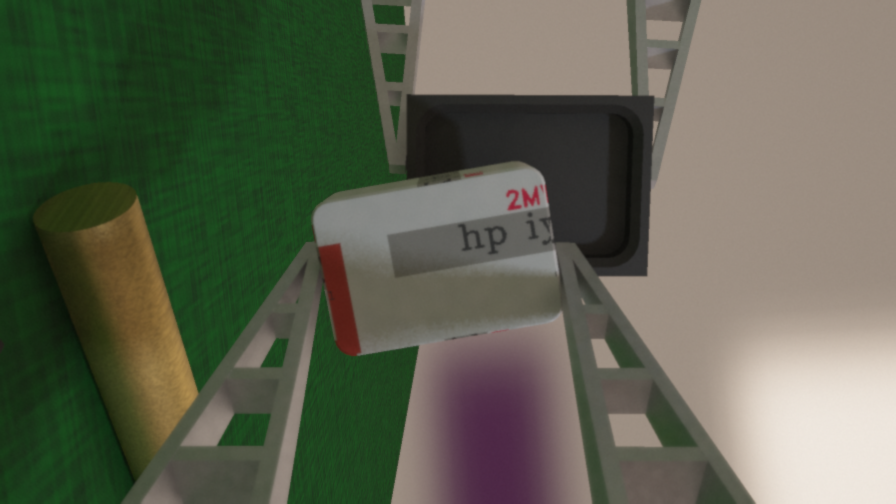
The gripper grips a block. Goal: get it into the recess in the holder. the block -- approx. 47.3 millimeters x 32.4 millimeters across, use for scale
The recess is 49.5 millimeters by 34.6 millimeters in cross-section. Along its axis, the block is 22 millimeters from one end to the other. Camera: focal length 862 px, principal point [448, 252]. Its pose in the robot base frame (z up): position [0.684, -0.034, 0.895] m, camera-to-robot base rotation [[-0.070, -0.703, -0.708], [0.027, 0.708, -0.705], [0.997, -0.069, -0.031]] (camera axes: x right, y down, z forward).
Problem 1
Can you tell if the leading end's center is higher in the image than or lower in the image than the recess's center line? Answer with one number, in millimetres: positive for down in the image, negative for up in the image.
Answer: +12.8

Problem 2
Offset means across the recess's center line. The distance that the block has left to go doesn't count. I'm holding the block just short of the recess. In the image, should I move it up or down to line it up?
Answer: up

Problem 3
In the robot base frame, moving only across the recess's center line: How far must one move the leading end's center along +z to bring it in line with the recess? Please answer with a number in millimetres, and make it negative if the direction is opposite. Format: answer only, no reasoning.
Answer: +22.2

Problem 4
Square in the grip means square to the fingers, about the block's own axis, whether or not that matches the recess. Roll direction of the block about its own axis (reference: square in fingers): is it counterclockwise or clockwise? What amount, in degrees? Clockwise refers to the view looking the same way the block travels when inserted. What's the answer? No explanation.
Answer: Counterclockwise, 10 degrees

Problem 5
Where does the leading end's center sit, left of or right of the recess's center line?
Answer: Left

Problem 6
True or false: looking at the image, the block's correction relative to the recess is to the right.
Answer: True

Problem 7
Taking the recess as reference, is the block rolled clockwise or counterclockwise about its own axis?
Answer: Counterclockwise

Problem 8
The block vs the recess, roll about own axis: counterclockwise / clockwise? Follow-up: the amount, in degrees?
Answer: Counterclockwise, 10 degrees

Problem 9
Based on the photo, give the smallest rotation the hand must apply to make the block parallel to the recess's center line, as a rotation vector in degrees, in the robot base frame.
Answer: [0, 0, 0]

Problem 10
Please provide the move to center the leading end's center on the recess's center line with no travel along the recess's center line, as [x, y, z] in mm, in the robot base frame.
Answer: [8.7, -7.2, 22.2]
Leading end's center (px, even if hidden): [438, 246]
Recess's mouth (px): [528, 186]
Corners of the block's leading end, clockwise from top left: [325, 196], [528, 161], [549, 296], [351, 330]
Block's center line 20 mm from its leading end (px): [438, 261]
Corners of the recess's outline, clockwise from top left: [424, 112], [636, 113], [630, 259], [424, 258]
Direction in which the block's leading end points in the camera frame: [-0.01, -0.15, 0.99]

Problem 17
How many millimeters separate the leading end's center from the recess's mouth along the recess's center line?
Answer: Hard to tell when looking along the axis: about 6 to 28 mm. A side view would help.
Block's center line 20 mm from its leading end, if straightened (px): [438, 261]
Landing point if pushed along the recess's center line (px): [438, 240]
